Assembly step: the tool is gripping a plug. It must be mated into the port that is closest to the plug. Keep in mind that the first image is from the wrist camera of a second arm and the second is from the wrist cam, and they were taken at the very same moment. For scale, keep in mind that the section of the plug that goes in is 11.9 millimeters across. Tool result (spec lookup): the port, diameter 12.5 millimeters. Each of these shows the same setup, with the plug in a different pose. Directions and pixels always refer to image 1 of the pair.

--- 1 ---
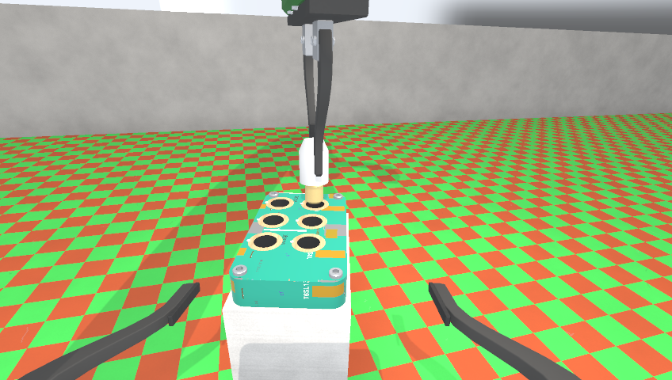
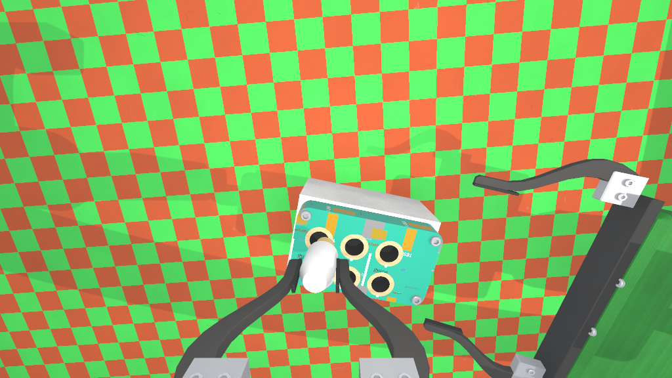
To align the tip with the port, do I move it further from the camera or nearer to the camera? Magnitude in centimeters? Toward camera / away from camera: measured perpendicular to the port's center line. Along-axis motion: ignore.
further, 0.4 cm
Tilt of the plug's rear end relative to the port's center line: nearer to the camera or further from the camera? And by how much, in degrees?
further, 4°
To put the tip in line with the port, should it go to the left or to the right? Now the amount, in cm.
0.0 cm
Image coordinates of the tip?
[314, 201]
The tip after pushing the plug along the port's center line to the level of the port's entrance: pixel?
[314, 207]
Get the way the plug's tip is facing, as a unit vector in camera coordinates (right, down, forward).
[-0.01, 0.94, 0.35]

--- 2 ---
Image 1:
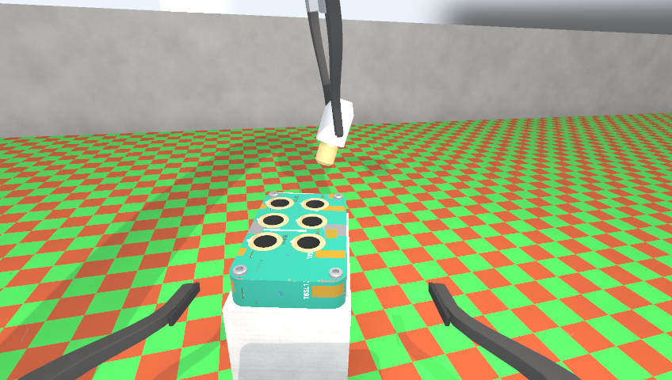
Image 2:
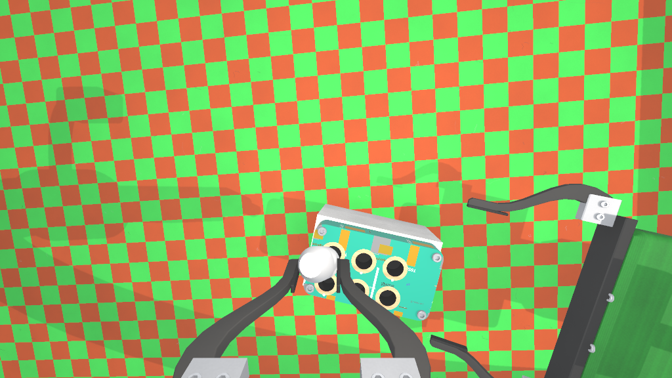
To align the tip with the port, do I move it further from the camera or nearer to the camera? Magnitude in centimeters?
0.0 cm
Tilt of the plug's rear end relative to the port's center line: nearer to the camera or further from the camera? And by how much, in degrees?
further, 10°
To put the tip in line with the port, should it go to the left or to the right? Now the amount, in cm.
left, 0.5 cm
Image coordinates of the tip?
[323, 163]
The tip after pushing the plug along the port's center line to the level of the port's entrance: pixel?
[323, 204]
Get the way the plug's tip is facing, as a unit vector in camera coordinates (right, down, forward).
[-0.30, 0.93, 0.22]
